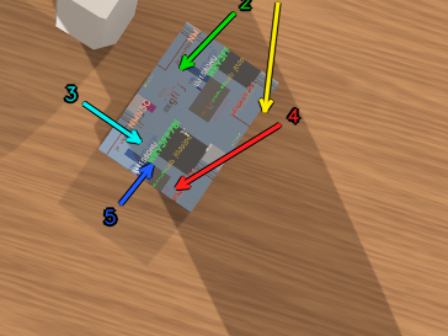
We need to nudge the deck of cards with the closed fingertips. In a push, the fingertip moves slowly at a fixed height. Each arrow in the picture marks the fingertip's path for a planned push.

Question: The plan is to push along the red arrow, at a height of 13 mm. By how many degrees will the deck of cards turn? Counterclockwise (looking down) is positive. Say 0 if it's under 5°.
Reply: -17
